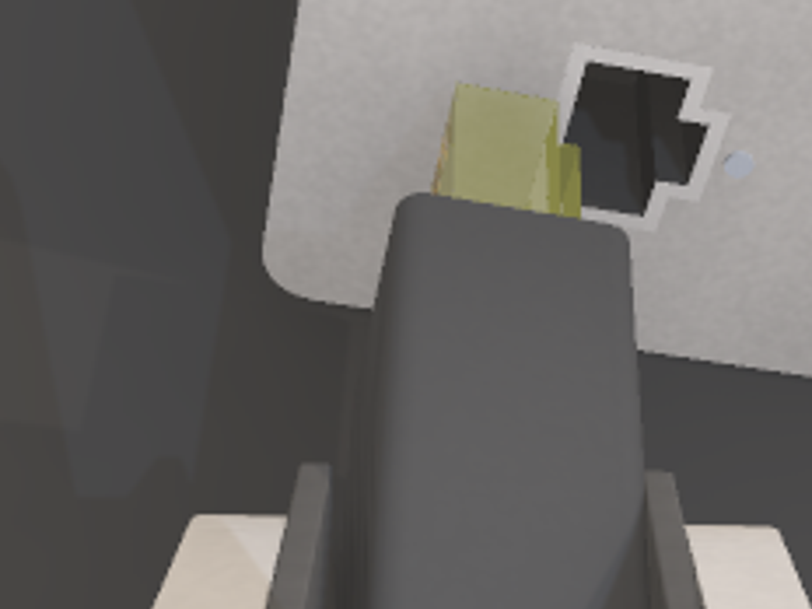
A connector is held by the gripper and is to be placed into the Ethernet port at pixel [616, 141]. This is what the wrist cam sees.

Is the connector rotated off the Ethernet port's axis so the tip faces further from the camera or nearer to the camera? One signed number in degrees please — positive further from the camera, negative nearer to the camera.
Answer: 0
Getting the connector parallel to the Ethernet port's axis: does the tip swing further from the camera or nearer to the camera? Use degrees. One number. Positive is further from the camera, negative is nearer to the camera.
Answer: 0
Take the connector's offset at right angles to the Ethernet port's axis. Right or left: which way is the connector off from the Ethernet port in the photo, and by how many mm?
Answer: Left, 8 mm
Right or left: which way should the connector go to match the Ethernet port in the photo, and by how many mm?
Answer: Right, 8 mm
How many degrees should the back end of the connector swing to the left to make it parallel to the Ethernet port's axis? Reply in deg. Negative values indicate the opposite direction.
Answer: 0
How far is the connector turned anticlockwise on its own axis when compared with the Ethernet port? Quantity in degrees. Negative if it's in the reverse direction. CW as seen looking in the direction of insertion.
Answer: 0
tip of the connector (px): (488, 158)
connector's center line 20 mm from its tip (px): (485, 375)
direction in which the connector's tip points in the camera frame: [-0.01, -0.72, 0.69]
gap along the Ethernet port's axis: 2 mm
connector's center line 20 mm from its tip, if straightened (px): (485, 375)
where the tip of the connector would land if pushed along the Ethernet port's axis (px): (489, 141)
